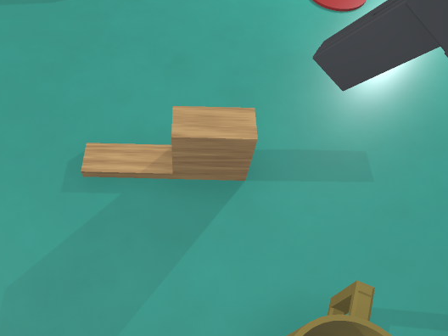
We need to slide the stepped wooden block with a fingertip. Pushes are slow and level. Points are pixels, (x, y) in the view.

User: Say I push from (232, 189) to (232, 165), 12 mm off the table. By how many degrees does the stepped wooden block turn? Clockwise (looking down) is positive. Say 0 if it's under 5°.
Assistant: -15
